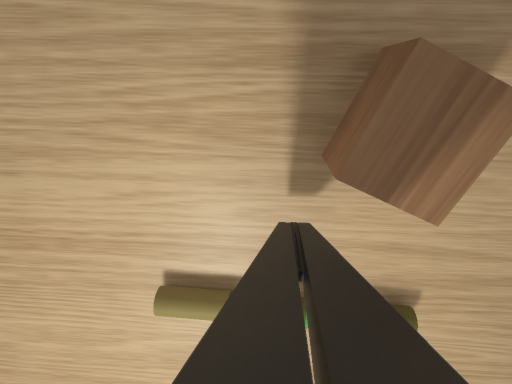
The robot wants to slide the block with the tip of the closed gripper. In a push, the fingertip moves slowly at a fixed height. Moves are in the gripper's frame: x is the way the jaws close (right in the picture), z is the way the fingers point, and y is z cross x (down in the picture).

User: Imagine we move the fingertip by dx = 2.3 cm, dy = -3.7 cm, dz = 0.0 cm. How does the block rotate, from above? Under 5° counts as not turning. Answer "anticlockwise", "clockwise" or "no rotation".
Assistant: clockwise

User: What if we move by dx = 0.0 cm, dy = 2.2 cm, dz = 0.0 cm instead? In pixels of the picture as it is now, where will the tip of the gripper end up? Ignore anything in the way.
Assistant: (291, 267)

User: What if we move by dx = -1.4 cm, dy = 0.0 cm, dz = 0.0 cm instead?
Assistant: (264, 226)

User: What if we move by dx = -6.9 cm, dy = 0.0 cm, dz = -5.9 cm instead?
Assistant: (63, 321)

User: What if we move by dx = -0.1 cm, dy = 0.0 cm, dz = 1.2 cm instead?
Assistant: (290, 215)

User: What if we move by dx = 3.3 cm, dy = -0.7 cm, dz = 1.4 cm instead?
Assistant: (359, 202)
